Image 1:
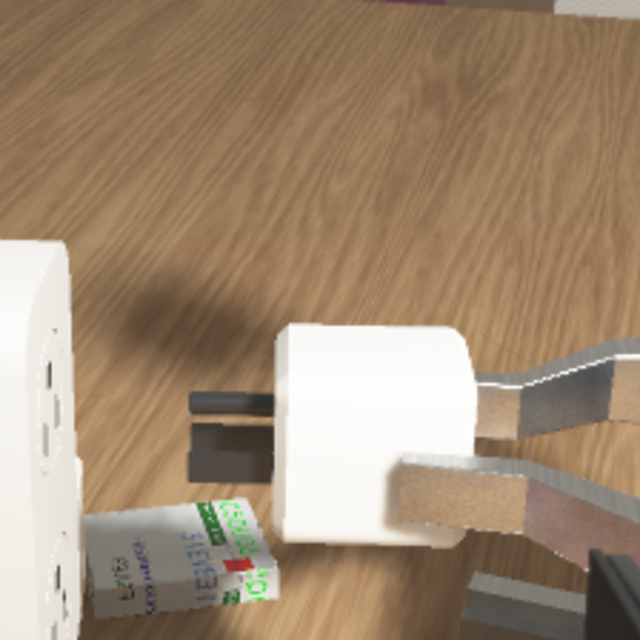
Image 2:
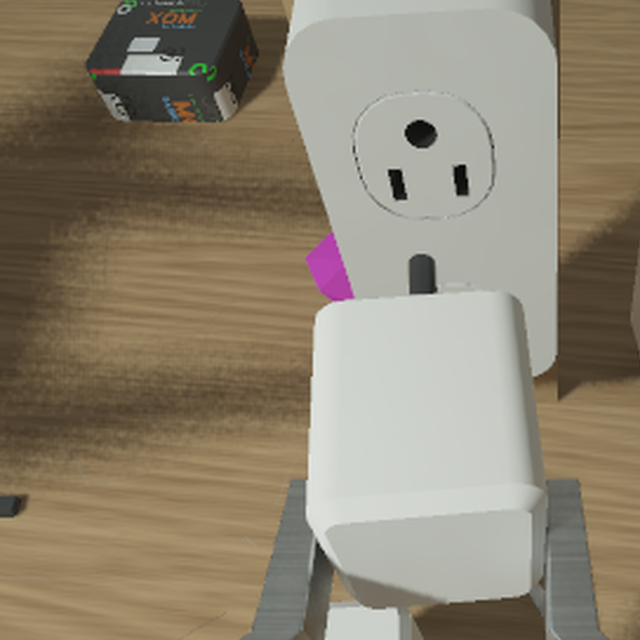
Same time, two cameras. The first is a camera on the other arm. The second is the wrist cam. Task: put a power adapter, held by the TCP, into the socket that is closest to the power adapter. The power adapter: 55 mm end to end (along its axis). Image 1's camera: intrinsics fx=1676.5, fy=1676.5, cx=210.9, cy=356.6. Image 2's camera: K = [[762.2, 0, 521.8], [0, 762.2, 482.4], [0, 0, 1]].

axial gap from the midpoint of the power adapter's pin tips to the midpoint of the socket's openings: 28 mm
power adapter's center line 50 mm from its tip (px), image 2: (437, 534)
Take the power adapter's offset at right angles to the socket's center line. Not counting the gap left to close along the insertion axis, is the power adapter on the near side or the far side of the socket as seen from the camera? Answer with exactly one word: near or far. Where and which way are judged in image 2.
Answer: far
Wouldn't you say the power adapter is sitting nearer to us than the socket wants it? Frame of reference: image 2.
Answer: No
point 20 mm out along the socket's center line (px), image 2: (423, 235)
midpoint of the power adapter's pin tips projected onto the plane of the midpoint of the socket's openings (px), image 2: (427, 180)
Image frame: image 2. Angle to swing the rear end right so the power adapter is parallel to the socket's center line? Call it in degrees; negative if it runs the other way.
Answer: -3
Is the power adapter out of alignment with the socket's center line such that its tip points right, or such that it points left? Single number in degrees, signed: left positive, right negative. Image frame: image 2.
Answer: 3
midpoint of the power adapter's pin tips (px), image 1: (188, 429)
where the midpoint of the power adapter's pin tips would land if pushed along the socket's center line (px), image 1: (51, 422)
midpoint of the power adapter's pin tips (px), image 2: (425, 285)
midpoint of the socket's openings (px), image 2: (425, 161)
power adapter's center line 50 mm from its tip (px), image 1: (439, 435)
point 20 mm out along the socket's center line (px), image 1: (149, 406)
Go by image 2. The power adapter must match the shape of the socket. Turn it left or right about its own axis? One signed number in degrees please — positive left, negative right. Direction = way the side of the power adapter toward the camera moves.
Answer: 2
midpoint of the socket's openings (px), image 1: (50, 402)
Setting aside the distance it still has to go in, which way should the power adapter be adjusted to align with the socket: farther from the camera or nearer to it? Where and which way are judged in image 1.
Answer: Nearer
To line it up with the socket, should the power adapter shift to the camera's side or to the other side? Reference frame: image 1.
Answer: the camera's side
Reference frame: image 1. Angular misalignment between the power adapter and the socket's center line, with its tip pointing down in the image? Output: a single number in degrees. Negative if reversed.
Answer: 1
